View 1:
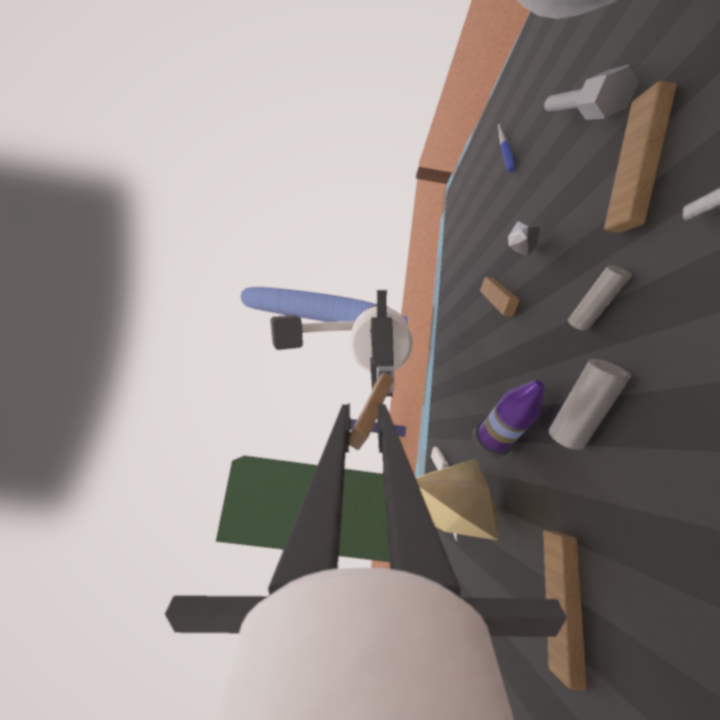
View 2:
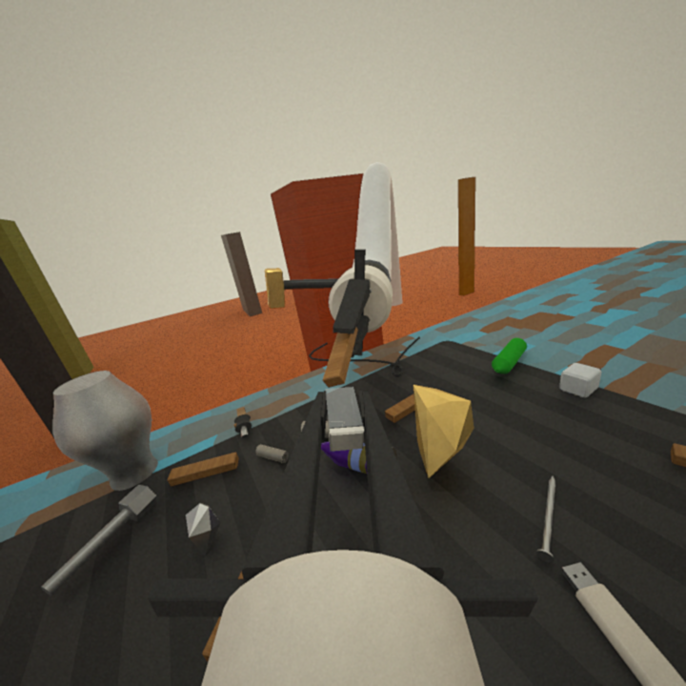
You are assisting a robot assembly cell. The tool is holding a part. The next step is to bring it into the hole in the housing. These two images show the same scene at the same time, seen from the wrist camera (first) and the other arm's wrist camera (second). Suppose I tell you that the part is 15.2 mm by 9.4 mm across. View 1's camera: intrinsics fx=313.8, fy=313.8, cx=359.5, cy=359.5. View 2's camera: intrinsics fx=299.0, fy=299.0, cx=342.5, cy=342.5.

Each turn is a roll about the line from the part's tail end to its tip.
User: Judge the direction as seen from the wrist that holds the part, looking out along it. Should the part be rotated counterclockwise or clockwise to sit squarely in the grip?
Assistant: counterclockwise
